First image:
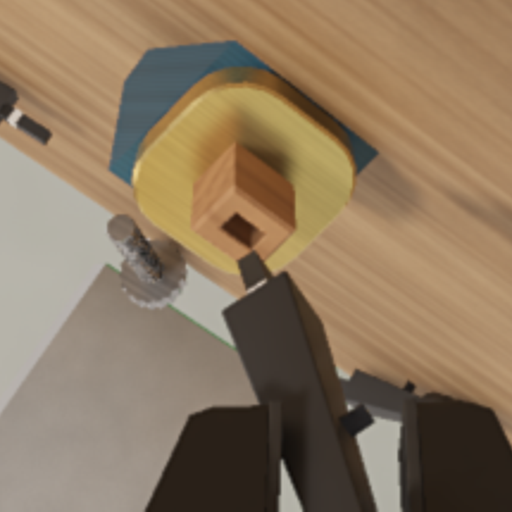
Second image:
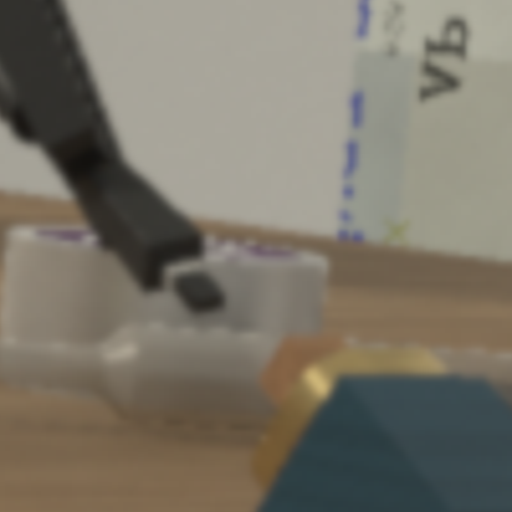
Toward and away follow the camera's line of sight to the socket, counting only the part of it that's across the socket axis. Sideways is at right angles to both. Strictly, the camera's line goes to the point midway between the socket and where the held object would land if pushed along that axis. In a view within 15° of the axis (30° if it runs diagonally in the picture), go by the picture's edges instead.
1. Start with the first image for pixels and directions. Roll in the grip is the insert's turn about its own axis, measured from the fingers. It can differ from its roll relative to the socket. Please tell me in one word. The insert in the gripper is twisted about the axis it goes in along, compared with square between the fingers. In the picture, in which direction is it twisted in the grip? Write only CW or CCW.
CCW

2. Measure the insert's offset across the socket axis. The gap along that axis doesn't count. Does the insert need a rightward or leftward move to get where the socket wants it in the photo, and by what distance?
Leftward, 1.1 mm

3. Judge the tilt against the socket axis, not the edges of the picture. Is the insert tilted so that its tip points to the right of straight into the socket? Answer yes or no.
no

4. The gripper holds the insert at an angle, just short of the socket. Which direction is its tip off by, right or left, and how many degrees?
Left, 10 degrees

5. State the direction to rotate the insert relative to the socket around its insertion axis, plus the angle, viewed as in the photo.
counterclockwise, 19°

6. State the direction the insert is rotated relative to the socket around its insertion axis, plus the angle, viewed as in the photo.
clockwise, 19°

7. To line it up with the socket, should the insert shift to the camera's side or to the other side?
the other side

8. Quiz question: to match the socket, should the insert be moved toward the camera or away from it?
Away from it

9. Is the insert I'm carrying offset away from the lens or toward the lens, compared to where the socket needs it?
It's offset toward the lens.
